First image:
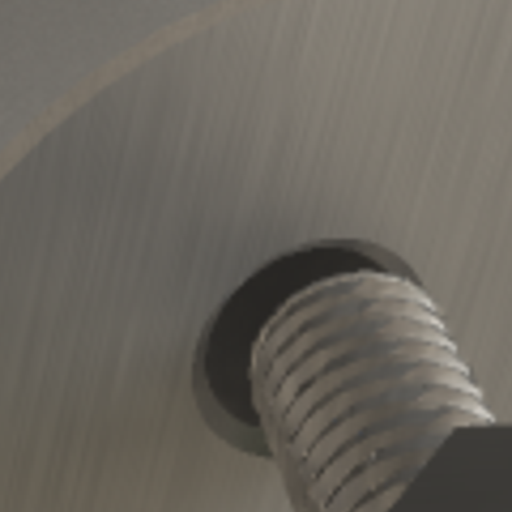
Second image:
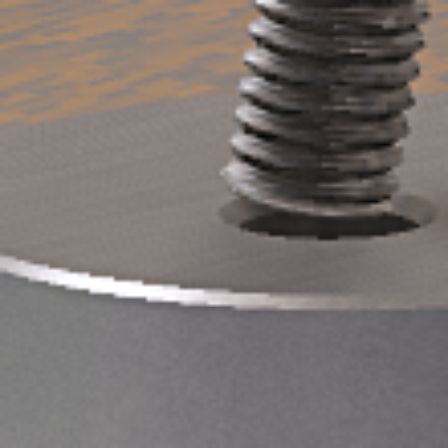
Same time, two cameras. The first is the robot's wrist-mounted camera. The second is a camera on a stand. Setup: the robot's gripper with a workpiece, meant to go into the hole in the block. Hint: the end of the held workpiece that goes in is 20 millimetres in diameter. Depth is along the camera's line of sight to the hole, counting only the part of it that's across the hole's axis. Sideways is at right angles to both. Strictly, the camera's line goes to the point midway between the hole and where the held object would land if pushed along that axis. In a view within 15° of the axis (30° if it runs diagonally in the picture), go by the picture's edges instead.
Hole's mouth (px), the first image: (314, 351)
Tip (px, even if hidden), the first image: (347, 351)
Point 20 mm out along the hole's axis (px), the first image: (403, 469)
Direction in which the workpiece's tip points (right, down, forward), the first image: [-0.33, -0.57, 0.75]
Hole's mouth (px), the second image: (329, 212)
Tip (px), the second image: (307, 195)
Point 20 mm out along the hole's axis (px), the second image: (331, 31)
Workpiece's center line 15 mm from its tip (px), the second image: (331, 62)
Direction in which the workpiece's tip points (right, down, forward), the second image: [-0.14, 0.90, 0.41]
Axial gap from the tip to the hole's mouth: 2 mm
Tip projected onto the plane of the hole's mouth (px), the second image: (307, 209)
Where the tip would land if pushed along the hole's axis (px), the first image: (340, 342)
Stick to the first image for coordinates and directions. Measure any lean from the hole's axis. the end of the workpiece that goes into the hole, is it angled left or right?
right
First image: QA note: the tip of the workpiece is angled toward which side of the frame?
Right
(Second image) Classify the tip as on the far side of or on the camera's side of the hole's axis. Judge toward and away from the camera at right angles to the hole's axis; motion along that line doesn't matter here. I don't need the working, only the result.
Far side
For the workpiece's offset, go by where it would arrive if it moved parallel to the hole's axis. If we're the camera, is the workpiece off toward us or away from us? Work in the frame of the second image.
away from us
